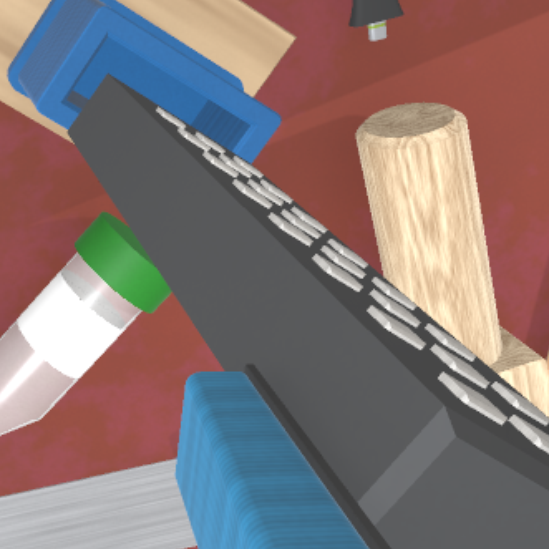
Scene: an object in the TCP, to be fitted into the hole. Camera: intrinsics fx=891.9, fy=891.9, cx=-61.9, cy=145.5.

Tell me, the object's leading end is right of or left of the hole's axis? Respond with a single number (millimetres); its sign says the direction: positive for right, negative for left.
-3.3

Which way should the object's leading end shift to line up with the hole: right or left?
right

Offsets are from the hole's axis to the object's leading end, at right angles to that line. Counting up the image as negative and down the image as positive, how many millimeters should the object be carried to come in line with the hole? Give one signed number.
-3.8 mm

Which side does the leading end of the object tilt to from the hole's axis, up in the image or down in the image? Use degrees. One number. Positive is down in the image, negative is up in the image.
-1

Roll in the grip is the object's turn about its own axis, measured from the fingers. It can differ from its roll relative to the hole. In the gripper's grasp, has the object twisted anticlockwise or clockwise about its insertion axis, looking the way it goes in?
Clockwise

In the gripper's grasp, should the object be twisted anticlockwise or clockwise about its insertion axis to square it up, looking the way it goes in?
Anticlockwise

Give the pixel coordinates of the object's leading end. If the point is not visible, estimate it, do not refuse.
[157, 145]

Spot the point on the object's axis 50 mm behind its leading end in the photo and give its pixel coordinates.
[260, 255]

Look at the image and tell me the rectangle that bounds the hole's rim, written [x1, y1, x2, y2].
[67, 37, 252, 186]

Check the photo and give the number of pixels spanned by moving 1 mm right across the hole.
4.8

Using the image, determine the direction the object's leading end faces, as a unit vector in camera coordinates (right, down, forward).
[-0.06, -0.32, 0.95]

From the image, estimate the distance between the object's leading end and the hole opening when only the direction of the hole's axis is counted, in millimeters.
9.3 mm

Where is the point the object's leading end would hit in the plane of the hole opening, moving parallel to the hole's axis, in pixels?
[144, 132]

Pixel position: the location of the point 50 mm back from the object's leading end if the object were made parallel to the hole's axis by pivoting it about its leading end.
[260, 250]

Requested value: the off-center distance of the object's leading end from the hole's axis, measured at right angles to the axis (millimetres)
5.0 mm
